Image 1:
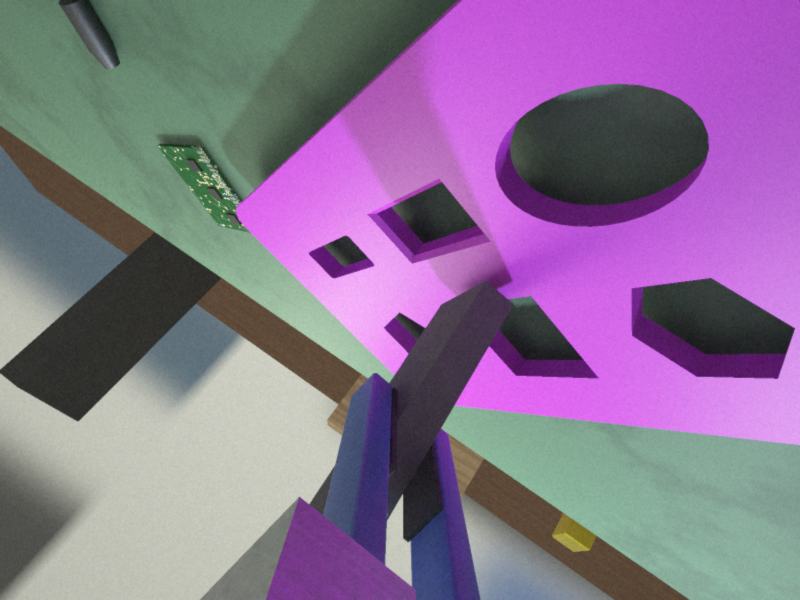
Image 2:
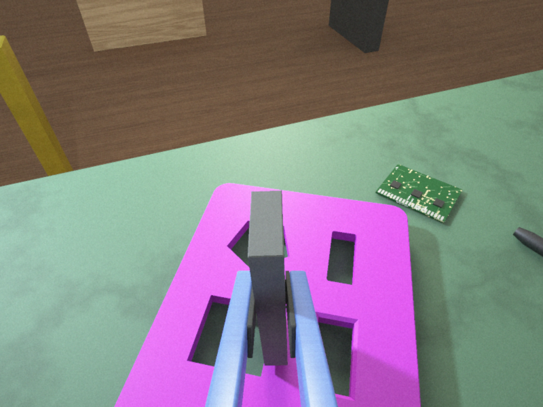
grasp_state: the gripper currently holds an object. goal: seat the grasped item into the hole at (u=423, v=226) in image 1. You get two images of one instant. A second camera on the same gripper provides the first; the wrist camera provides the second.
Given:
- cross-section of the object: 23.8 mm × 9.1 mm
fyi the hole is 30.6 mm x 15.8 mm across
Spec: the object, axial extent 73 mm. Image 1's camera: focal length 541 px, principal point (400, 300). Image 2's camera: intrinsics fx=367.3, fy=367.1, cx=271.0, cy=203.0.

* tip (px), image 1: (475, 303)
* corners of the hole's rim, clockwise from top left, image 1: (373, 217), (439, 185), (482, 237), (411, 259)
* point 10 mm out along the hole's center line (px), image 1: (401, 253)
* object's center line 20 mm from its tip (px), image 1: (437, 363)
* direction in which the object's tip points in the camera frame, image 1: [0.52, -0.74, 0.43]
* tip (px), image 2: (275, 336)
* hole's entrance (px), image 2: (333, 352)
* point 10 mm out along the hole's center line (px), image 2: (336, 341)
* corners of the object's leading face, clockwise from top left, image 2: (265, 310), (286, 309), (287, 365), (264, 365)
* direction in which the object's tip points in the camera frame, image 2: [0.04, 0.69, 0.72]
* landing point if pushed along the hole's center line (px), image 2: (275, 339)
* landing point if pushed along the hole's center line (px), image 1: (481, 294)

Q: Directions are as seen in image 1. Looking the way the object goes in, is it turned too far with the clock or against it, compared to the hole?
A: Against it

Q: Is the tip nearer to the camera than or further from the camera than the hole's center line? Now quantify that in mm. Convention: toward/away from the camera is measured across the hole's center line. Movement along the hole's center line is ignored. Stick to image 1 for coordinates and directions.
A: further, 9.8 mm

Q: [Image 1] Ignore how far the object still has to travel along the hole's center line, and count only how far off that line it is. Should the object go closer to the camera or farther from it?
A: Closer

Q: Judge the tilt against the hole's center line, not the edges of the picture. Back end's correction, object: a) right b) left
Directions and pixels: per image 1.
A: b
